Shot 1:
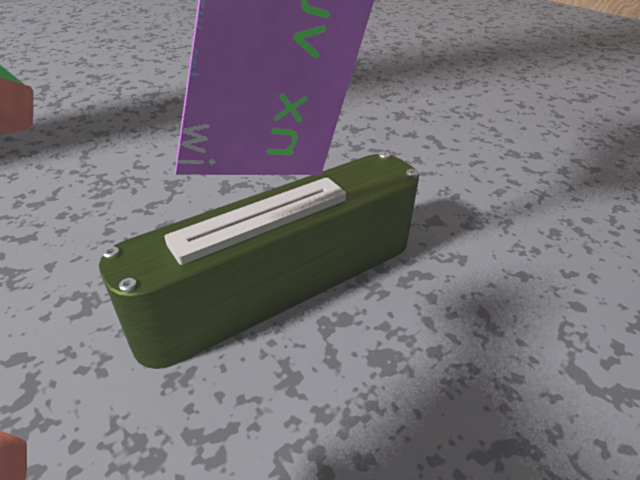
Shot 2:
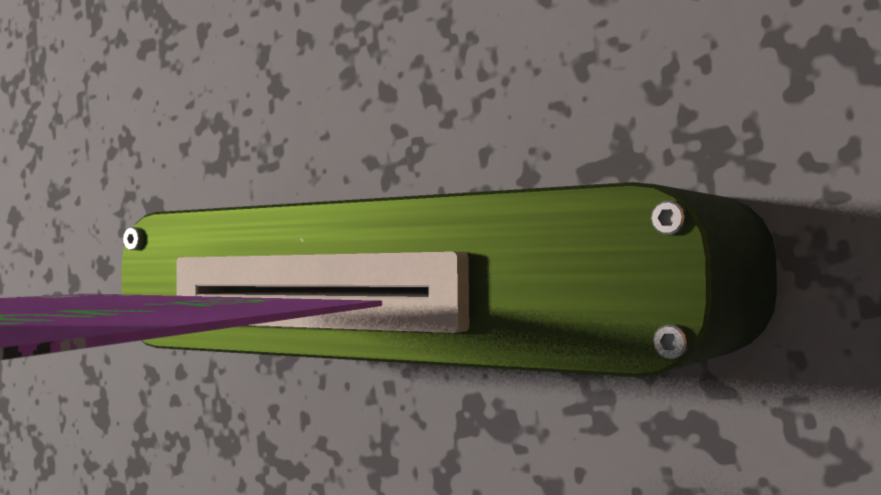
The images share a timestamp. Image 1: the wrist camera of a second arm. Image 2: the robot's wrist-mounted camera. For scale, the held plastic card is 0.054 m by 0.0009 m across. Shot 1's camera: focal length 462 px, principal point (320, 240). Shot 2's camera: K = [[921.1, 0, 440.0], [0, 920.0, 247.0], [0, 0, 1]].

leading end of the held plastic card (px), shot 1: (255, 174)
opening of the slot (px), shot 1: (261, 212)
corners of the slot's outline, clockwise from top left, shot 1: (188, 237), (321, 188), (324, 190), (190, 240)
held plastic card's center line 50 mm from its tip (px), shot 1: (293, 11)
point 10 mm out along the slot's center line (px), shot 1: (259, 189)
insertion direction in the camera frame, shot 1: [-0.02, 0.77, 0.64]
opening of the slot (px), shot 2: (301, 291)
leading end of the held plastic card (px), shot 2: (227, 299)
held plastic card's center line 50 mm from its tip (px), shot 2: (10, 317)
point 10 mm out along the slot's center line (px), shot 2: (261, 292)
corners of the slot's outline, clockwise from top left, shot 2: (198, 286), (424, 286), (424, 297), (198, 294)
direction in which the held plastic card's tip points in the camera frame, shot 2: [0.26, 0.02, 0.96]
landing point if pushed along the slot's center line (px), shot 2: (295, 295)
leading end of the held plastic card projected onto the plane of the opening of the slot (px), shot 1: (259, 215)

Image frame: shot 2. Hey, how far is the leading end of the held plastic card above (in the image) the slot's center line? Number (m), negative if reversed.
-0.0008

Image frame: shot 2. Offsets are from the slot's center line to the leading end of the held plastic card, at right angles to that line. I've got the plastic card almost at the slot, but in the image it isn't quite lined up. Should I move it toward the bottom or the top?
top

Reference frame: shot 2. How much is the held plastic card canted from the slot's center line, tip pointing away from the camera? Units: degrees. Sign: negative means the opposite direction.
18

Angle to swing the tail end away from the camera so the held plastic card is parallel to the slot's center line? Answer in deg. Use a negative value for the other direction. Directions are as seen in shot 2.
18

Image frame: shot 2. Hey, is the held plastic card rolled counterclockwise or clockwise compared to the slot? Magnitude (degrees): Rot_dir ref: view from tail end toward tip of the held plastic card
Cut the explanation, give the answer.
clockwise, 1°

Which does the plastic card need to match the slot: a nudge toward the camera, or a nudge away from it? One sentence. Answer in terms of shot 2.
It needs a nudge toward the camera.
